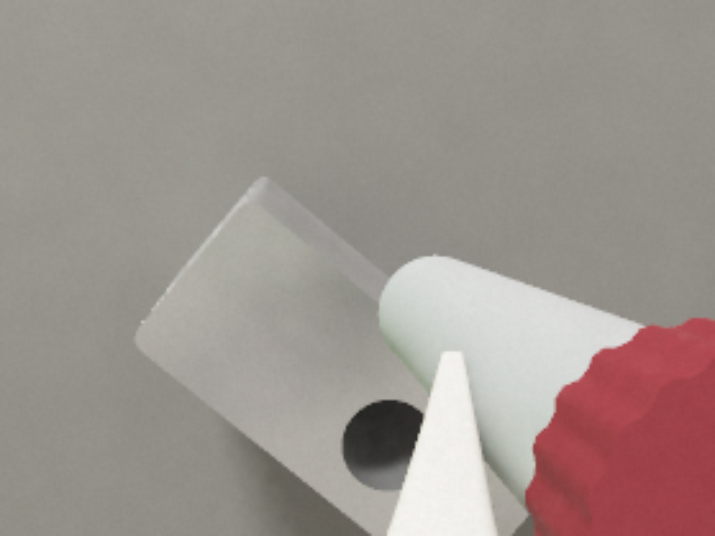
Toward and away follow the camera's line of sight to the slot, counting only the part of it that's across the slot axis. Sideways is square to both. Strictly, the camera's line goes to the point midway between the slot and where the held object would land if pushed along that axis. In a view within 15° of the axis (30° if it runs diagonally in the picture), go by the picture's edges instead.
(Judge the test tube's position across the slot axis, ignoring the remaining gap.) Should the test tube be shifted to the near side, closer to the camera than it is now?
No
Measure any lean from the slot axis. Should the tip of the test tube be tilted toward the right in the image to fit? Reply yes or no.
yes
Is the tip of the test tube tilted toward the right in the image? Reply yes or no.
no
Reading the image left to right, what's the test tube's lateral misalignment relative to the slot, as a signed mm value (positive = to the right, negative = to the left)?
+18.4 mm
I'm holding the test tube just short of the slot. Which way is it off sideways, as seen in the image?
Right.
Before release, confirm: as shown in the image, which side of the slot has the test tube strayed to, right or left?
Right
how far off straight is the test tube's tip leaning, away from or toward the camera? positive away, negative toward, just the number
+4°
